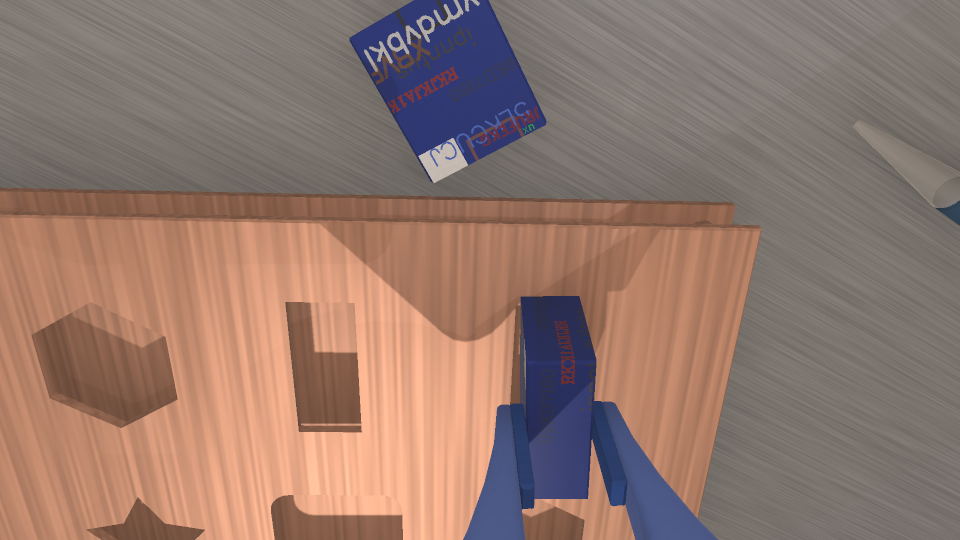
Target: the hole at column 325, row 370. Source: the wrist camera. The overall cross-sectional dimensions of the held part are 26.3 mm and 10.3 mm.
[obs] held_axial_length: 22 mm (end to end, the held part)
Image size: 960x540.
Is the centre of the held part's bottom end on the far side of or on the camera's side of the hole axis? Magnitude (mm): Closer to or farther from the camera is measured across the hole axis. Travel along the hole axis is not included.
camera's side, 5 mm
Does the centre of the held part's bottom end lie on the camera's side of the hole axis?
yes
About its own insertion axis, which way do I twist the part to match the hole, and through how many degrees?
Clockwise, through 3 degrees.
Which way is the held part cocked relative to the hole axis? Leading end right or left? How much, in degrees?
right, 2 deg
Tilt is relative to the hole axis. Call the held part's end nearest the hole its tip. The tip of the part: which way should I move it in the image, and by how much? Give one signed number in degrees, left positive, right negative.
2°
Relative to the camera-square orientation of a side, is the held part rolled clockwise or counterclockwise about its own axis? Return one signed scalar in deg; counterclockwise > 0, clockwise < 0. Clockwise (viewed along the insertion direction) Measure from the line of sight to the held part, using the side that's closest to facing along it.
-8
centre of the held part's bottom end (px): (547,359)
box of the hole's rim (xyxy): [285, 301, 361, 432]
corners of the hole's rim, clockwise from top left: (285,301), (354,302), (361,432), (298,431)
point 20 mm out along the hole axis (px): (301,441)
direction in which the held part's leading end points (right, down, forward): [0.02, -0.41, 0.91]
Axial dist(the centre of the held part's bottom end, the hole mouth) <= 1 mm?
yes
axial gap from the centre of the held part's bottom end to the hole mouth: 0 mm
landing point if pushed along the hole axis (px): (547,358)
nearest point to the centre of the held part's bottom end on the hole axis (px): (325,371)
